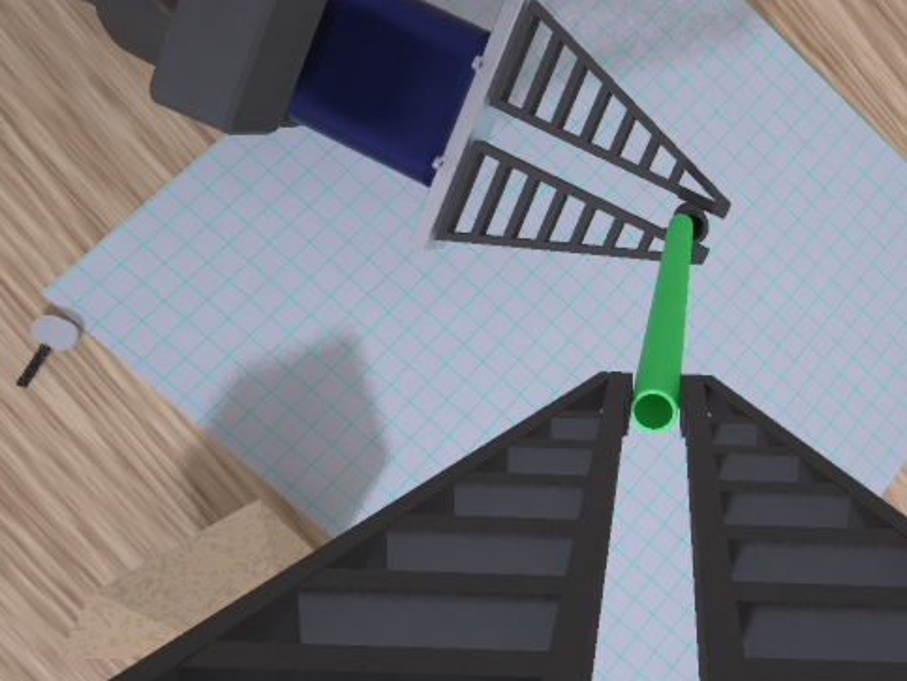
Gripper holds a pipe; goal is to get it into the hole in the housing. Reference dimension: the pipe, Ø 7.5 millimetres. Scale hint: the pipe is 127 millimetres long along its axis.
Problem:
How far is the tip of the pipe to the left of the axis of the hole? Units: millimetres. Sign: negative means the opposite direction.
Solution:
3

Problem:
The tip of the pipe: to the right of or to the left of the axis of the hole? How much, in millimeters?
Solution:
left, 3 mm

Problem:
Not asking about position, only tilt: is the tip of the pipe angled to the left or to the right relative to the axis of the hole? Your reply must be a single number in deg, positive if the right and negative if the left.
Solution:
2.9

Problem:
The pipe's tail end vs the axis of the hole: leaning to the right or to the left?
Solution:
left

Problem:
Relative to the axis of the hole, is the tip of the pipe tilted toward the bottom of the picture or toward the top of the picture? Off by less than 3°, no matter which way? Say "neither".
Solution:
up
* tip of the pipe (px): (680, 225)
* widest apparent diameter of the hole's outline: 26 px
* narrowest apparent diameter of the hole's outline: 25 px
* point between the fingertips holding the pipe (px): (656, 385)
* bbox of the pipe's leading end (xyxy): [668, 213, 693, 237]
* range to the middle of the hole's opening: 24.6 cm

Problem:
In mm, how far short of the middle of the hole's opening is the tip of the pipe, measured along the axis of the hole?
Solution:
Unclear when looking along the axis: probably 0 to 20 mm. A side view would help.
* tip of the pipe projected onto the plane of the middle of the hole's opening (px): (680, 225)
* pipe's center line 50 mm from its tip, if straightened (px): (684, 254)
